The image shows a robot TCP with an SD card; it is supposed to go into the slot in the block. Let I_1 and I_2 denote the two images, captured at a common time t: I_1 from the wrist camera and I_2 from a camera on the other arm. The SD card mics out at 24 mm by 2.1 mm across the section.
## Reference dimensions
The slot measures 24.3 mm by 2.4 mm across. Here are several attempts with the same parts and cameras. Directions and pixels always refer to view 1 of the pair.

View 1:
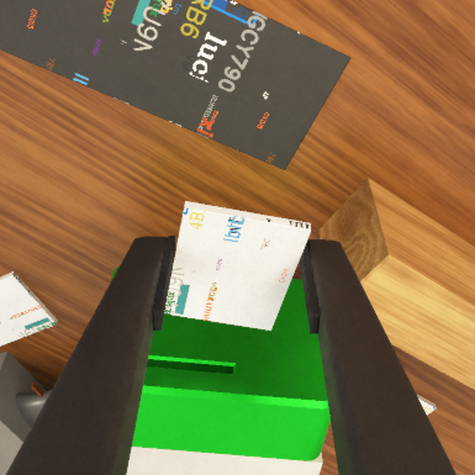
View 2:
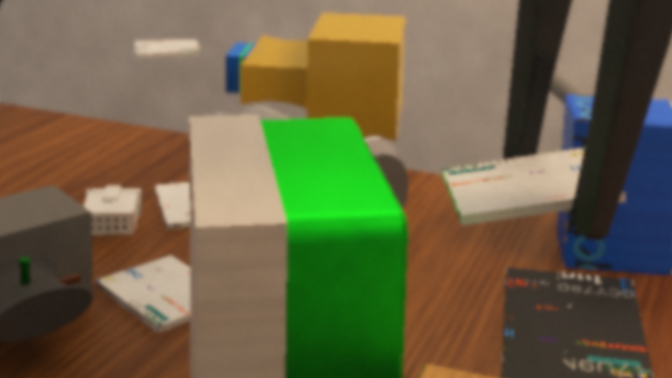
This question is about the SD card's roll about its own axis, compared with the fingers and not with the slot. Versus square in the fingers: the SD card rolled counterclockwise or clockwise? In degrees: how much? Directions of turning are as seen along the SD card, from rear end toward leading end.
2° clockwise
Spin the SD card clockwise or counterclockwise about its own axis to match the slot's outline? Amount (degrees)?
0°
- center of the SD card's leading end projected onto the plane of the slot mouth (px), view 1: (212, 366)
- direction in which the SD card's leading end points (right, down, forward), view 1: [-0.19, 0.66, 0.73]

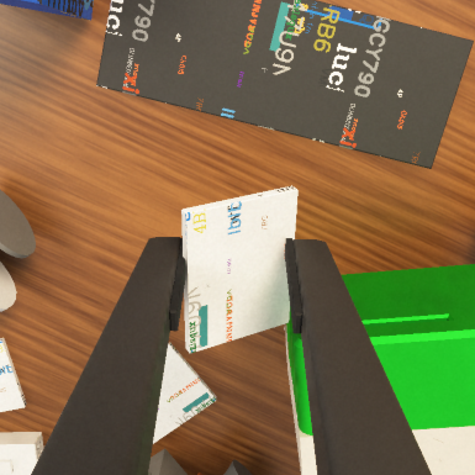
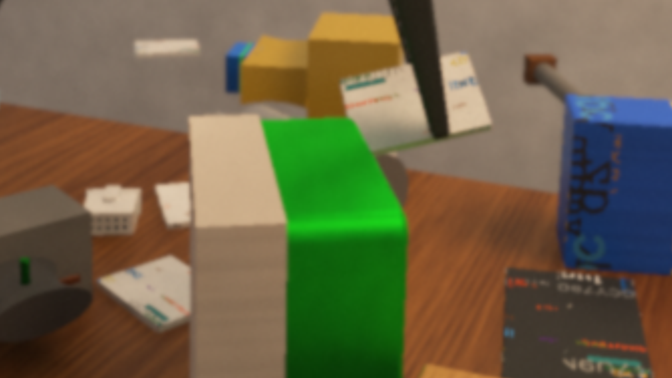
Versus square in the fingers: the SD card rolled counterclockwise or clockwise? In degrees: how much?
29° counterclockwise
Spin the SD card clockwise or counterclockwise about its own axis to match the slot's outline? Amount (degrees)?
29° clockwise
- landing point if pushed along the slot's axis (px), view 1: (239, 339)
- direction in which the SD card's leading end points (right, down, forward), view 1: [-0.01, 0.86, 0.51]

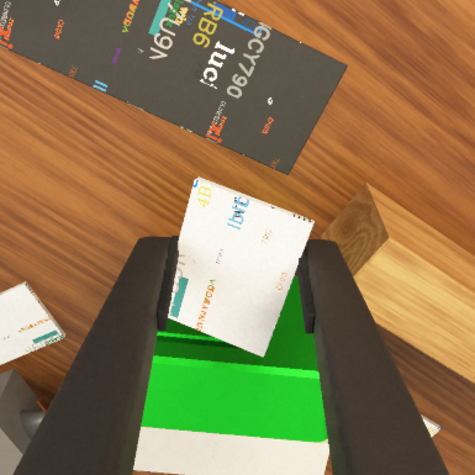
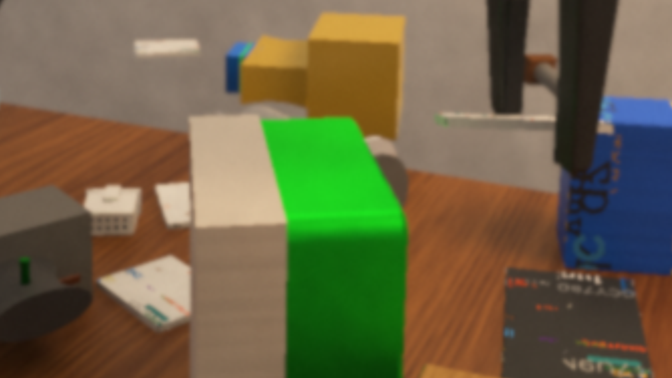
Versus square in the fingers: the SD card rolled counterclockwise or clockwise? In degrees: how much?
16° clockwise
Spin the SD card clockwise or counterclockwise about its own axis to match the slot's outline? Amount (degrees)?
16° counterclockwise
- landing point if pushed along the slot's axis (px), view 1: (206, 382)
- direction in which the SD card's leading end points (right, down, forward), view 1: [-0.26, 0.84, 0.48]
